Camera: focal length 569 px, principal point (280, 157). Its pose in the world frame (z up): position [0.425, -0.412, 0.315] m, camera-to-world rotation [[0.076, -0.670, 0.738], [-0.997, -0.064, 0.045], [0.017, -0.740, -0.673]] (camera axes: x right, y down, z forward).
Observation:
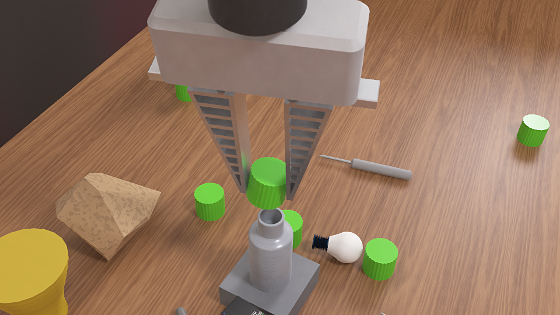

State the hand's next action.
Swing the held workpiece's top 8.9 degrees left, pivoting on its bottom. Shift the held workpiece 3.4 mm right. Then push it straight on.
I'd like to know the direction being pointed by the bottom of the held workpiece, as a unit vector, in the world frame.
[0.02, 0.16, -0.99]
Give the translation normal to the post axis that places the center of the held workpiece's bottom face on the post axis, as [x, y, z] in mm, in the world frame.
[0.1, -3.4, 0.0]
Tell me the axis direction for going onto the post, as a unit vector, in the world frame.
[0.00, 0.00, -1.00]
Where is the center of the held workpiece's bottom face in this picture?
(265, 194)
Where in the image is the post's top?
(270, 215)
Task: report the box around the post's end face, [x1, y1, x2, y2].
[257, 206, 284, 226]
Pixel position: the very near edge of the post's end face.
(270, 226)
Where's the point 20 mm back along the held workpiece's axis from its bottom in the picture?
(270, 172)
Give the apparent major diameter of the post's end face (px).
27 px
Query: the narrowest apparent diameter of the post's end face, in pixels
20 px
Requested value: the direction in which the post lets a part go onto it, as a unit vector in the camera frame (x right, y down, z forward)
[-0.02, 0.74, 0.67]
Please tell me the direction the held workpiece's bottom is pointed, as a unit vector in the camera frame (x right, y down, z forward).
[-0.17, 0.71, 0.69]
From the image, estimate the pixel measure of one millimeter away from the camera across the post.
1.2
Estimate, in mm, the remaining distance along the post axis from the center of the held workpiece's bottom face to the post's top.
19.2 mm
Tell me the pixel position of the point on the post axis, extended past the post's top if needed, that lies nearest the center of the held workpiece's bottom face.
(271, 195)
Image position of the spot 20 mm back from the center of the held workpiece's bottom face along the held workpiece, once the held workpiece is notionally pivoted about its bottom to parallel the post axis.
(265, 171)
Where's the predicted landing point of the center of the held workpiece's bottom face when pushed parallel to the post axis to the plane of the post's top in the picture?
(265, 215)
